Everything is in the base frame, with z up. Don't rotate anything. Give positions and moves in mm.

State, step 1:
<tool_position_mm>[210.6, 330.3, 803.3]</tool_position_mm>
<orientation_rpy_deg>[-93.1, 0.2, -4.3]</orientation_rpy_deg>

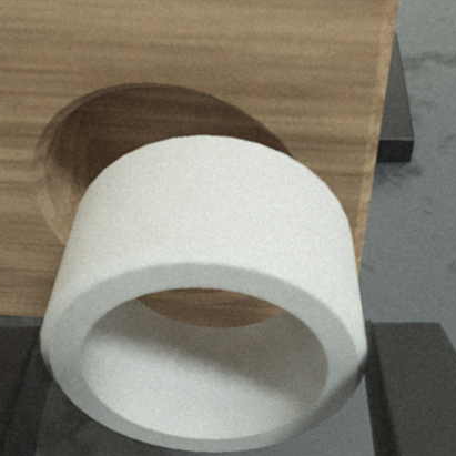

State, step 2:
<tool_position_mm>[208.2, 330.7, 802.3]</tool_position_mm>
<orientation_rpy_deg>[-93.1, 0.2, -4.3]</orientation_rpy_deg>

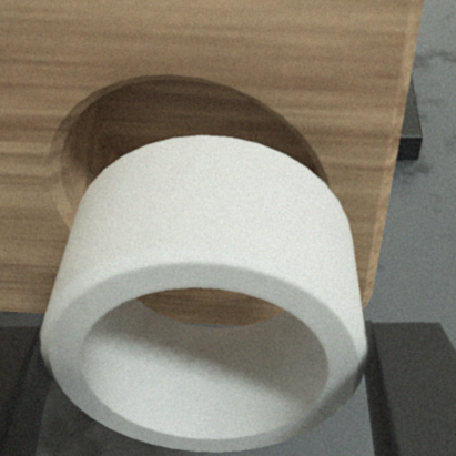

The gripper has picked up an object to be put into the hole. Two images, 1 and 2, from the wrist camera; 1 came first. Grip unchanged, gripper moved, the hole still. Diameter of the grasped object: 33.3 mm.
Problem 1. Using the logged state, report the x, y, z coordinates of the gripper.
[208.2, 330.7, 802.3]
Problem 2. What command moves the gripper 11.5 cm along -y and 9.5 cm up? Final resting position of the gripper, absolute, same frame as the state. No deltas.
[208.2, 215.7, 897.3]
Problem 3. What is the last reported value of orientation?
[-93.1, 0.2, -4.3]
